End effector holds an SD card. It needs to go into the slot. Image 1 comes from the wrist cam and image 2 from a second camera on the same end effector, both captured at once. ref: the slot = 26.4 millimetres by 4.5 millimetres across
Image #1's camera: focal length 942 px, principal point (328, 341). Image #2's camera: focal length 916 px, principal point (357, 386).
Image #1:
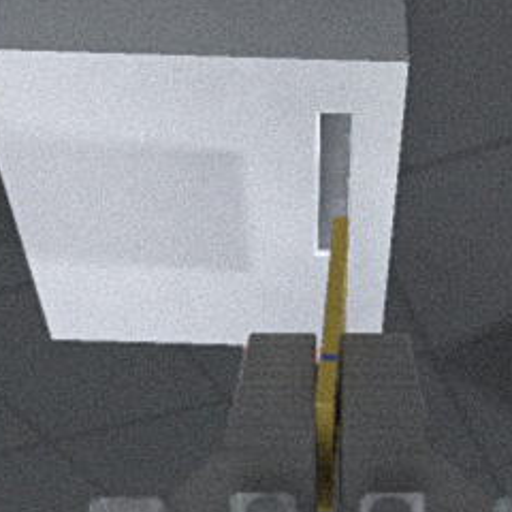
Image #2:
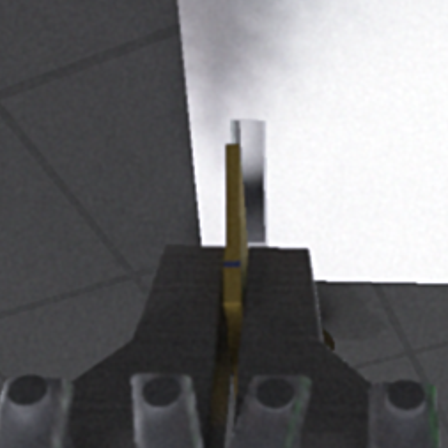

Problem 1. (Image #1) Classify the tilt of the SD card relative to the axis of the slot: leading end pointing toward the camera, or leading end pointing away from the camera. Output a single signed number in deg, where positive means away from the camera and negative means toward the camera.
0

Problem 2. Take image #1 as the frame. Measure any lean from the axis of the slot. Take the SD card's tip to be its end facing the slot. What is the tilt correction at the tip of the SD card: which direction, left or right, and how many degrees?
Left, 3°

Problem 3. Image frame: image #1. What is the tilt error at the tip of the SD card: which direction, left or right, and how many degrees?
Right, 3°

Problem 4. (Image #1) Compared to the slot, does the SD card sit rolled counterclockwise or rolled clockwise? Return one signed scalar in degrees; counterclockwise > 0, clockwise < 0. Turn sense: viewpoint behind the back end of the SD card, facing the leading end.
1

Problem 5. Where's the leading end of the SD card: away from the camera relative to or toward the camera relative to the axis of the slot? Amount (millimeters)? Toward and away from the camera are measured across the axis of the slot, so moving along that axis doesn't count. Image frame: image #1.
Away, 6.4 mm
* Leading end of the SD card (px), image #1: (340, 277)
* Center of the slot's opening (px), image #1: (333, 189)
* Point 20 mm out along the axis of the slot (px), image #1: (331, 287)
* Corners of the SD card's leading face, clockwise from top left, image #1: (333, 215), (349, 215), (346, 331), (332, 331)
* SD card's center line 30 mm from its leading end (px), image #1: (325, 449)
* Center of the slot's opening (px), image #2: (250, 187)
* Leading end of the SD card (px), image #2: (237, 205)
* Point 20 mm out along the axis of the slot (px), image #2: (245, 272)
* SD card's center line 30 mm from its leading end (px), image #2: (238, 353)
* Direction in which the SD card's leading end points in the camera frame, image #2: [-0.08, -0.79, 0.61]
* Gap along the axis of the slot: 11.8 mm
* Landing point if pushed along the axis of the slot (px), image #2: (241, 157)
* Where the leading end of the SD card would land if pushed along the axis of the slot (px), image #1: (341, 222)
